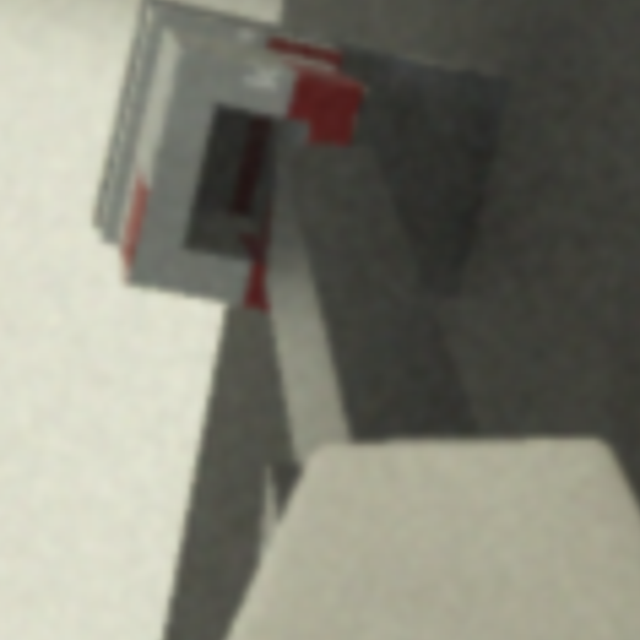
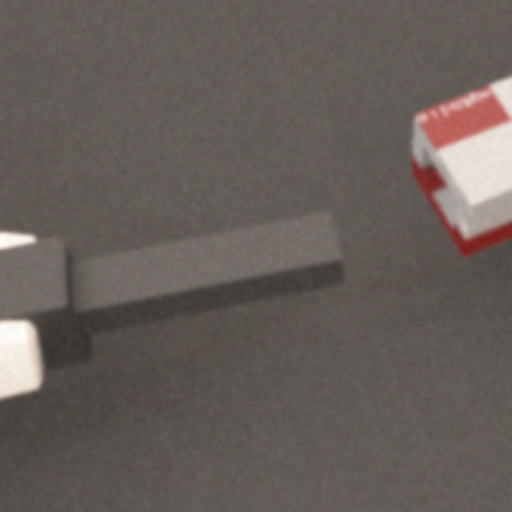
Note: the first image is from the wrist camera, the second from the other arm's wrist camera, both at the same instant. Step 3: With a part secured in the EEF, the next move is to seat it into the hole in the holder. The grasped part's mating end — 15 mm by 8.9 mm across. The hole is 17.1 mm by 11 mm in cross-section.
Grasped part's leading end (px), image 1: [318, 216]
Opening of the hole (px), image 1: [246, 185]
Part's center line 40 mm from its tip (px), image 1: [374, 427]
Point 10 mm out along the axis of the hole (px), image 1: [255, 200]
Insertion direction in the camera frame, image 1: [-0.24, -0.12, 0.96]
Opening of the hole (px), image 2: [438, 187]
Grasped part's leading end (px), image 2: [337, 247]
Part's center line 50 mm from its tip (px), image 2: [126, 289]
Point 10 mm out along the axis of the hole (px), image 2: [400, 203]
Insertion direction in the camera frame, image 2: [0.91, -0.39, 0.15]
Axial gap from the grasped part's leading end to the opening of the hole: 27.4 mm
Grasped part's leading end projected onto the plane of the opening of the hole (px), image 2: [441, 205]
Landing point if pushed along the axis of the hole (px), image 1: [285, 173]
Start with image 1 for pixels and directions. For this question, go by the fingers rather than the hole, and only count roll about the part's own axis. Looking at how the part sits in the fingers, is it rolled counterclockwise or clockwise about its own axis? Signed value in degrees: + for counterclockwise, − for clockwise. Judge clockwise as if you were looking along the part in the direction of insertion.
-8
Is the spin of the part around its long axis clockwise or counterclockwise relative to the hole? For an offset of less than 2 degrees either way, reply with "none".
Counterclockwise
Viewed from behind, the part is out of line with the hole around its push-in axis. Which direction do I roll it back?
Clockwise
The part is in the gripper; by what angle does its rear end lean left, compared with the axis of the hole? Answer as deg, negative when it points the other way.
2
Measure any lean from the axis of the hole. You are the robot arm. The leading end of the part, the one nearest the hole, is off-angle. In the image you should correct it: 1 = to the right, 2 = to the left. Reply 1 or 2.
2
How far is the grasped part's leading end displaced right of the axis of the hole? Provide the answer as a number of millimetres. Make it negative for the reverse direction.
4.5
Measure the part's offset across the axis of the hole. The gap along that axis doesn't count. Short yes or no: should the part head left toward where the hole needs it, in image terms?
Yes
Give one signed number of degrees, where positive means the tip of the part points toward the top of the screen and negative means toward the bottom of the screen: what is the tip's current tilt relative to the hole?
13
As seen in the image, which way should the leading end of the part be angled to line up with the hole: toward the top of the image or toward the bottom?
bottom
